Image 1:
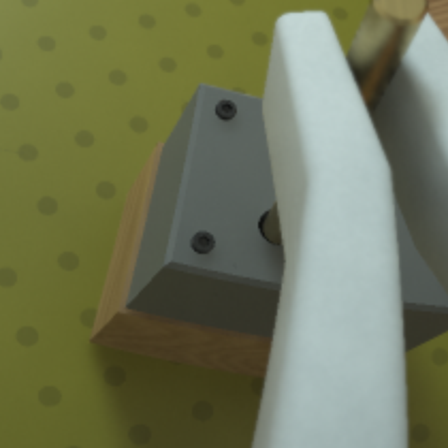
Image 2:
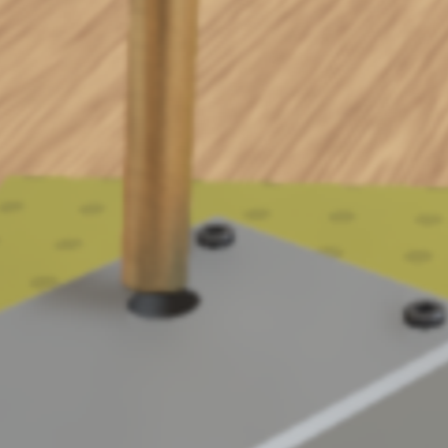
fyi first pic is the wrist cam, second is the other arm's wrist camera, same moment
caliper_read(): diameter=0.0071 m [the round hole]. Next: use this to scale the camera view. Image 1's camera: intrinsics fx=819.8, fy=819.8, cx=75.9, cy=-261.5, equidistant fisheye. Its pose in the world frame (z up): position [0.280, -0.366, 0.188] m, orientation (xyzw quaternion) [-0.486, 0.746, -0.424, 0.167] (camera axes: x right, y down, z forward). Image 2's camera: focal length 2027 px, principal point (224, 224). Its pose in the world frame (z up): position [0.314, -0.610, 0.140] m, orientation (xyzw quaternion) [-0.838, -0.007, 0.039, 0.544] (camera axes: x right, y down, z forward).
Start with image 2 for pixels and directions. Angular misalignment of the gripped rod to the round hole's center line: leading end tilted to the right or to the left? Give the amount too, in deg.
Left, 6 deg
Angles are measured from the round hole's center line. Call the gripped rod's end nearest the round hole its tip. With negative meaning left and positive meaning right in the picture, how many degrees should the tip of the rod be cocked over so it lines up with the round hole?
6°
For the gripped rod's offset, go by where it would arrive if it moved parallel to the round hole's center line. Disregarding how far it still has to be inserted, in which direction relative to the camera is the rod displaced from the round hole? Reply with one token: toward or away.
away
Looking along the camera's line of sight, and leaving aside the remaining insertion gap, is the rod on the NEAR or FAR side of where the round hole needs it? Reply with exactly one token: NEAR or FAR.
FAR
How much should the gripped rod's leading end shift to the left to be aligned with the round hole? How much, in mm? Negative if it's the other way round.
-0.8
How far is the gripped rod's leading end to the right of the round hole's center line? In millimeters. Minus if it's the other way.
-0.8
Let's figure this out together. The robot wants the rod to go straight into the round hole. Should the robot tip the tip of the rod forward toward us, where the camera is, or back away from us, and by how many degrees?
Back away from us, 7 degrees.
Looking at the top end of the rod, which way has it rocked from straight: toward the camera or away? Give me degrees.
Away from the camera, 7°
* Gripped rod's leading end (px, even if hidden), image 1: (280, 228)
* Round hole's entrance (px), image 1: (277, 226)
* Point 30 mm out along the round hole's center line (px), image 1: (349, 155)
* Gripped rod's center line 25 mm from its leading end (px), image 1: (314, 170)
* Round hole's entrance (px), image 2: (163, 302)
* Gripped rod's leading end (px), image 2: (154, 286)
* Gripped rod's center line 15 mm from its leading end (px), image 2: (159, 132)
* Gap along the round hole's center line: 1.5 mm
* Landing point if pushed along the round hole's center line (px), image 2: (155, 300)
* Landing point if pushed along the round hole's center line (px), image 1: (277, 231)
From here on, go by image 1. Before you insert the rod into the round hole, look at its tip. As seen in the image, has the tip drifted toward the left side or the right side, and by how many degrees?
The right side, 9 degrees
